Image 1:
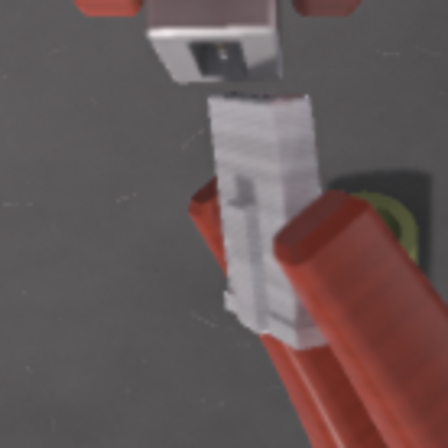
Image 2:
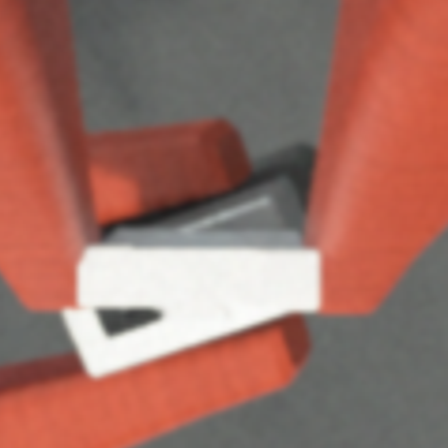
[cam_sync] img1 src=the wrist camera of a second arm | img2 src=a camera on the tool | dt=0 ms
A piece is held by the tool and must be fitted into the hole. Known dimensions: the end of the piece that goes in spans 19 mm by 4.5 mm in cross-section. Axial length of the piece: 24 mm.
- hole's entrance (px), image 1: [220, 60]
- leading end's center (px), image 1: [255, 96]
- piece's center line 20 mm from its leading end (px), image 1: [277, 288]
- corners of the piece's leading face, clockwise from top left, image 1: [206, 96], [244, 90], [311, 96], [269, 102]
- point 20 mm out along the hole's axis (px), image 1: [222, 264]
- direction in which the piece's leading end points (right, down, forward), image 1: [-0.11, -0.99, 0.04]
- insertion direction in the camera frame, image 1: [-0.01, -0.96, 0.27]
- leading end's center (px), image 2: [207, 252]
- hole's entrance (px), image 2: [178, 291]
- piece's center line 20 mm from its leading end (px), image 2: [199, 274]
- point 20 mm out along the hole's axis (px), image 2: [126, 352]
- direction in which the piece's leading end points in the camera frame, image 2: [0.03, -0.07, 1.00]
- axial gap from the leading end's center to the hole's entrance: 2.8 mm
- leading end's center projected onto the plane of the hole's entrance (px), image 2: [213, 245]
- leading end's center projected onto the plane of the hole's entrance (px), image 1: [255, 69]
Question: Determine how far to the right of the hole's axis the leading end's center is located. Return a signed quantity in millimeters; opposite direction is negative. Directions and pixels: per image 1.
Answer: 3.6
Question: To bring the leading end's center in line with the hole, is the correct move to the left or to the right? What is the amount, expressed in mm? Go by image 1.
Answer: left, 3.6 mm
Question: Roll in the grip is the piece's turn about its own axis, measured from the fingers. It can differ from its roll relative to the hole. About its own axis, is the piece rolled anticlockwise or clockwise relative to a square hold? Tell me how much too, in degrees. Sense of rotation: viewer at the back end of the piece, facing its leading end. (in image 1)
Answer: 0°
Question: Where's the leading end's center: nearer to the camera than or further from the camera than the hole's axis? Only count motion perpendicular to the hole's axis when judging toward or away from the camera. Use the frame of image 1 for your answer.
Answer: further
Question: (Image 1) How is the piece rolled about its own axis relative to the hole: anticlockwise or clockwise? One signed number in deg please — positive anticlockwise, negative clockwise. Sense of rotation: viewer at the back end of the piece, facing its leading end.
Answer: -22
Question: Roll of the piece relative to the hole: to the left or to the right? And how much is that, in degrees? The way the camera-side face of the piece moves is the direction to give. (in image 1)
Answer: right, 22°
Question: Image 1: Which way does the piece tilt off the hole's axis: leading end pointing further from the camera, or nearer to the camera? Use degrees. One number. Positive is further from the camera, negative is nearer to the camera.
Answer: -13
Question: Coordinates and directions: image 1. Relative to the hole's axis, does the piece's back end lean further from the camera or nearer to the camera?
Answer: further
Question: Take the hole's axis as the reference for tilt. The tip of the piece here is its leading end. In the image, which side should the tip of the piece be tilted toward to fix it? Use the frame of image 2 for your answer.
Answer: Right
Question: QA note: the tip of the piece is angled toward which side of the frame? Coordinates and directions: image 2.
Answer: Left
